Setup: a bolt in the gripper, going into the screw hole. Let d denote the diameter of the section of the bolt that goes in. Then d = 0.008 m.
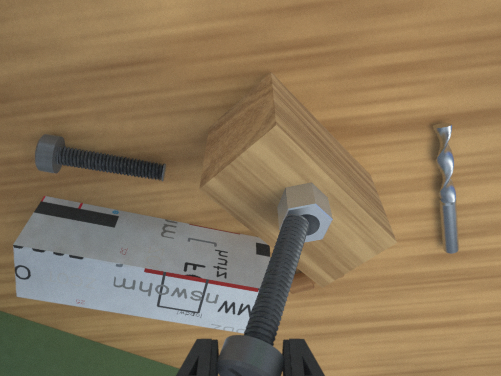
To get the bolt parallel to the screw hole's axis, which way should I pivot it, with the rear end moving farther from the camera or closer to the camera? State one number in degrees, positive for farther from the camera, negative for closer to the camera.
-7

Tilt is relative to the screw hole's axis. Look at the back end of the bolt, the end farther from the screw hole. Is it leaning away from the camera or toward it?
Away

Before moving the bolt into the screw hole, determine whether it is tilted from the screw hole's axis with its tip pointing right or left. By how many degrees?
19° right

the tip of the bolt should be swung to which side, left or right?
left

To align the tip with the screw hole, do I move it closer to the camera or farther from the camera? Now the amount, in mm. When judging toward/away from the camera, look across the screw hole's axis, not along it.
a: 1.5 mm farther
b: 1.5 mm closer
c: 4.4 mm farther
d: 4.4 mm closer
c

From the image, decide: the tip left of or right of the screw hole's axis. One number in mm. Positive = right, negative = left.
-2.6

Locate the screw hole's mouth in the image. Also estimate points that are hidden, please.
(305, 225)

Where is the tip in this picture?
(296, 222)

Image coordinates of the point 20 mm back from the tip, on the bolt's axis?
(279, 275)

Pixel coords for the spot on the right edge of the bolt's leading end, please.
(309, 223)

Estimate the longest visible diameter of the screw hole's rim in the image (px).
28

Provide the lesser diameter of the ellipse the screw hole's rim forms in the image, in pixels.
21

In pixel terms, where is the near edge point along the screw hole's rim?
(304, 214)

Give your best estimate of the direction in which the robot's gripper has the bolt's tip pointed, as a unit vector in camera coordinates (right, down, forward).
[0.31, -0.68, 0.67]

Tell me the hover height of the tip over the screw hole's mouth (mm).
3.2

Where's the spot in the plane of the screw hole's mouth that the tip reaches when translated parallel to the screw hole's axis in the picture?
(296, 215)
